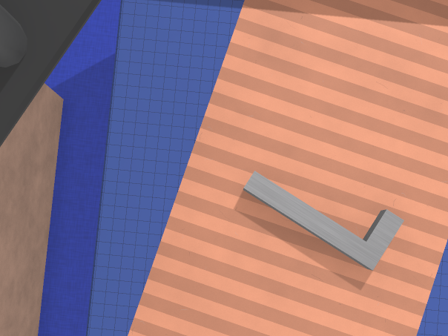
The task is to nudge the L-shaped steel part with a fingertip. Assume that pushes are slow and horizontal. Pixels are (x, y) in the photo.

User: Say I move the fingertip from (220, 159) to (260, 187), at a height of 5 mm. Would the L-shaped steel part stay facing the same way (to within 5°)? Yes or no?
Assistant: Yes
